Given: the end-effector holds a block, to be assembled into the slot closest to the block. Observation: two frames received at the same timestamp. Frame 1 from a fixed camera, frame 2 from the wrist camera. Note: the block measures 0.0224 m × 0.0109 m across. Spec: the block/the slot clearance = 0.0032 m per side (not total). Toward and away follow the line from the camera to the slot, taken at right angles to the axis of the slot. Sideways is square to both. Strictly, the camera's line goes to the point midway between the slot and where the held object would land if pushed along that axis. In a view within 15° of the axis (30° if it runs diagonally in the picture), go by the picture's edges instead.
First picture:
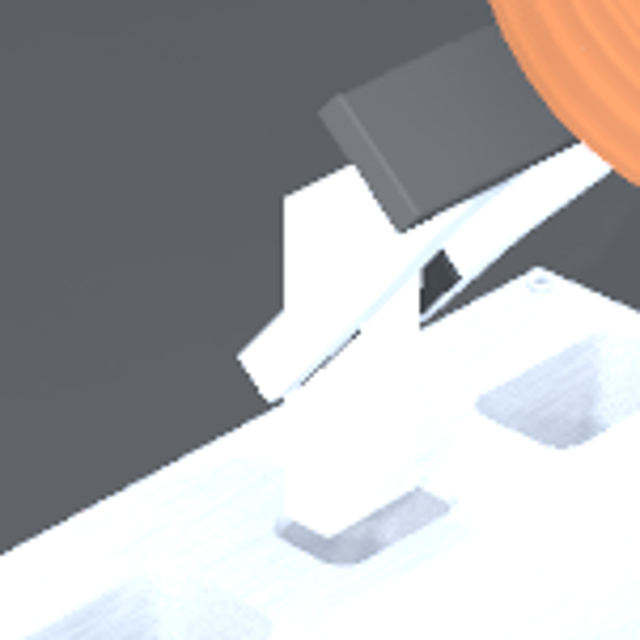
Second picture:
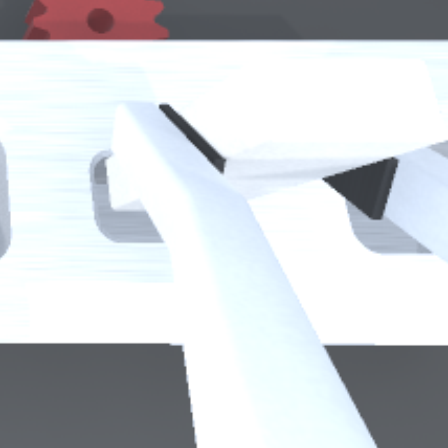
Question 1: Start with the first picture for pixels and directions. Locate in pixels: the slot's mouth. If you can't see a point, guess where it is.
(365, 513)
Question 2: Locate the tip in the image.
(350, 500)
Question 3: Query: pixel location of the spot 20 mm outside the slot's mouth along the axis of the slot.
(366, 414)
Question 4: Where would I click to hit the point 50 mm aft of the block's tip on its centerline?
(352, 243)
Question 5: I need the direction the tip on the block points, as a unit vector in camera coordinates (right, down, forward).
[0.02, 0.79, 0.62]
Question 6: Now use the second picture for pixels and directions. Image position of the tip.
(161, 184)
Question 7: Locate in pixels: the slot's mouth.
(165, 195)
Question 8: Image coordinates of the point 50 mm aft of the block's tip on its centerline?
(300, 120)
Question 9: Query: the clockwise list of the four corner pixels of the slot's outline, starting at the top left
(93, 155), (225, 155), (240, 236), (103, 236)
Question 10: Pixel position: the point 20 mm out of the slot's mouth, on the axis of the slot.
(208, 177)
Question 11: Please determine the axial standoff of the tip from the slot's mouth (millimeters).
2.7 mm
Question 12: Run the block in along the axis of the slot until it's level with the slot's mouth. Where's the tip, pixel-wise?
(156, 186)
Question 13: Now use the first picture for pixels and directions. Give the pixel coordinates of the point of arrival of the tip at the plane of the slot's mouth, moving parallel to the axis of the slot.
(350, 513)
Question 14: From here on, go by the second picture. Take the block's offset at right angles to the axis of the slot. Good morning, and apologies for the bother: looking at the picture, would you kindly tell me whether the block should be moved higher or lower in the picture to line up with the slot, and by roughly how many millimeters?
Lower, by 2.4 mm
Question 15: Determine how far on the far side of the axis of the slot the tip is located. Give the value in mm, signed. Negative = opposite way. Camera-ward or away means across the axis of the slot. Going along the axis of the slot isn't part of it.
-0.9
